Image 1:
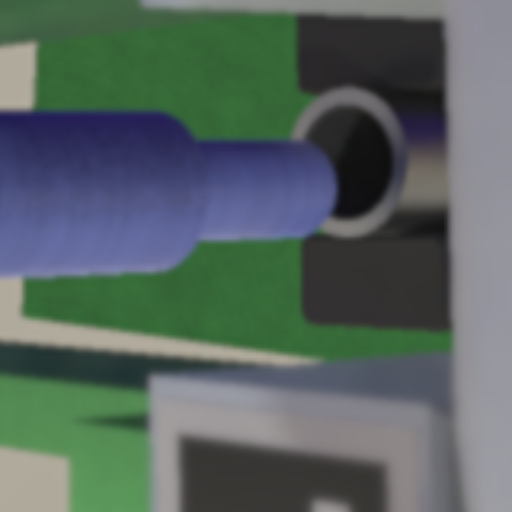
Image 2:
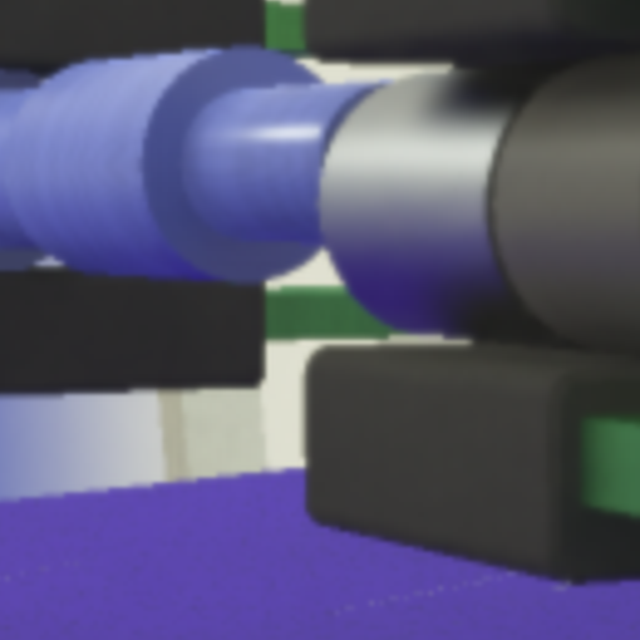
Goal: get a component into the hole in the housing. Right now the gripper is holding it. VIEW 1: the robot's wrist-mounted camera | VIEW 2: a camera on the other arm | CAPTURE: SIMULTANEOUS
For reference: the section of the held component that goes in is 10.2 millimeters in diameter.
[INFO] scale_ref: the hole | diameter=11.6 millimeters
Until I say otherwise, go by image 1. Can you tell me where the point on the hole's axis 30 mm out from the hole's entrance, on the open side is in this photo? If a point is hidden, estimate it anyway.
[139, 163]

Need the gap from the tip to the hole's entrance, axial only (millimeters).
7.7 mm

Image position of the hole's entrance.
[345, 162]

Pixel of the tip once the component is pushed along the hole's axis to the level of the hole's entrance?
[349, 187]

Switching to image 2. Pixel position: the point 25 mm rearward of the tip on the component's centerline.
[219, 165]

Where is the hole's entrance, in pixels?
[440, 204]

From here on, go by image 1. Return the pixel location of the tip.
[299, 187]

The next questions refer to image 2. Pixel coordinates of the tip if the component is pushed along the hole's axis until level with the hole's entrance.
[446, 160]

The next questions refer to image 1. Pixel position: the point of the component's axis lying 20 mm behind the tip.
[152, 190]

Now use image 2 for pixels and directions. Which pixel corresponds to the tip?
[391, 162]

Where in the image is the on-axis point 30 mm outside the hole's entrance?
[245, 204]

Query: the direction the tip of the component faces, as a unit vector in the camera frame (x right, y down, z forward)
[0.52, 0.01, -0.86]

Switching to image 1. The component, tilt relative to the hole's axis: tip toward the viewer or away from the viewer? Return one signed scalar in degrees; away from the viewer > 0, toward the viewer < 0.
-3

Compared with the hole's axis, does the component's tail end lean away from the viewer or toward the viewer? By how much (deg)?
Away, 3°

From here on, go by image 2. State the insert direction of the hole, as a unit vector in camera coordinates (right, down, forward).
[0.47, 0.01, -0.88]
